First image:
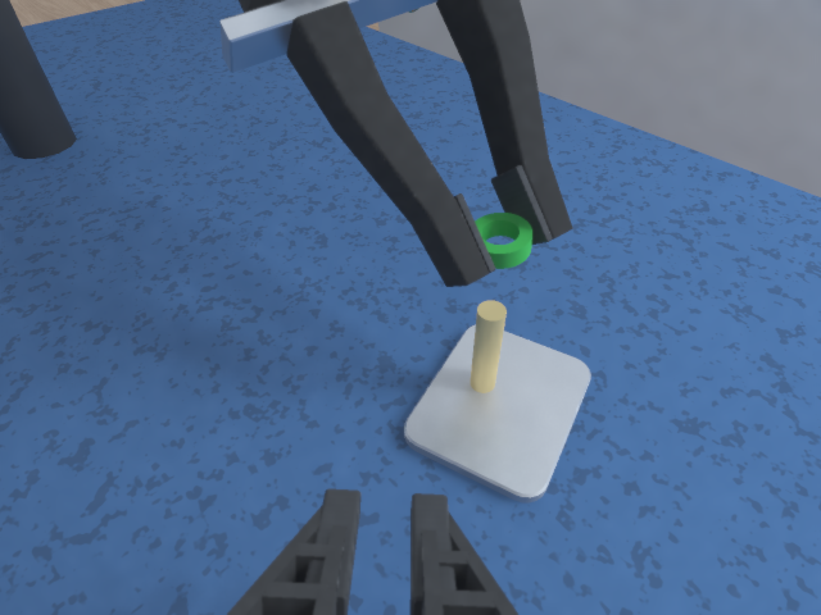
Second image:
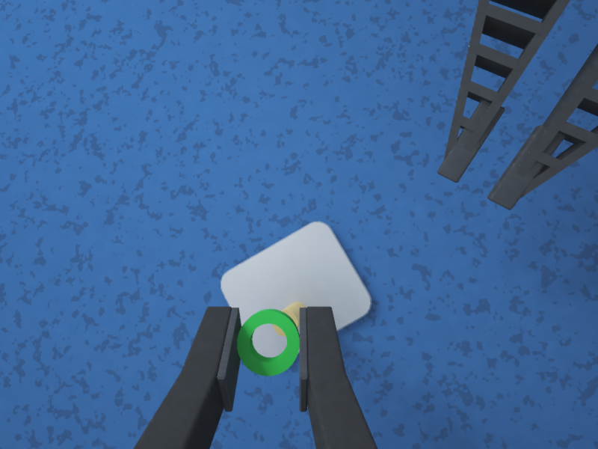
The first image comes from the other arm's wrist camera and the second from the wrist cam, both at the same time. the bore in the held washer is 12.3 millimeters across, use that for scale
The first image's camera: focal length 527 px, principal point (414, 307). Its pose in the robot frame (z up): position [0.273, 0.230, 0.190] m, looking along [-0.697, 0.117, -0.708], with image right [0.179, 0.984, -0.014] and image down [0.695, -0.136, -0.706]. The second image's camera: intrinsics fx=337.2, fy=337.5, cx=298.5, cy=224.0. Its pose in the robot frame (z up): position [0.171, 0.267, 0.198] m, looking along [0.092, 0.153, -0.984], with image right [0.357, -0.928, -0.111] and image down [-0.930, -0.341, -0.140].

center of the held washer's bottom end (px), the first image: (500, 248)
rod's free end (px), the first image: (491, 310)
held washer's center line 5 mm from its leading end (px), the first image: (500, 236)
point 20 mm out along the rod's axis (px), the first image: (497, 269)
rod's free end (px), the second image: (285, 323)
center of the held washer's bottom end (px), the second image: (270, 338)
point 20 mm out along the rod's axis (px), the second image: (277, 331)
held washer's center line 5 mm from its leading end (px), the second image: (268, 341)
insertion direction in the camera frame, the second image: [0.11, 0.14, 0.98]
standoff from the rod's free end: 28.2 mm
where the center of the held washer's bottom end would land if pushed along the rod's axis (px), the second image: (282, 326)
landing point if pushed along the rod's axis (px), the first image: (492, 307)

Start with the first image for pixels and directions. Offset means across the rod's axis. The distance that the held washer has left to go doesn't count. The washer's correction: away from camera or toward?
Toward the camera.

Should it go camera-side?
Yes.

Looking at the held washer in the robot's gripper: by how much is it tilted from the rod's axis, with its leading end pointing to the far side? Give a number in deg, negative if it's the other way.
+4

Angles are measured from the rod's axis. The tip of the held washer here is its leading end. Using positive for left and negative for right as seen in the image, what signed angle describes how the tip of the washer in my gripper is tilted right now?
-5°

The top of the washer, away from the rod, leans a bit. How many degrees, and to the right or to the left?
5° to the left

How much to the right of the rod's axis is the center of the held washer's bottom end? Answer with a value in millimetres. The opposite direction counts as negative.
0.0
